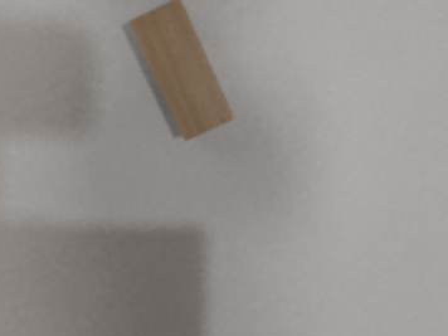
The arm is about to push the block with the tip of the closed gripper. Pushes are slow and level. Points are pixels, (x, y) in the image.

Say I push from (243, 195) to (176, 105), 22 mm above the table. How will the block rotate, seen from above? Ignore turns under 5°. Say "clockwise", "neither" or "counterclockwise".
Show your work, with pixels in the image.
In the image, it goes mostly up.
The center of mass is at (184, 71).
The push's line passes left of the center of mass.
Pushing up, left of the center of mass, turns it clockwise.
Answer: clockwise
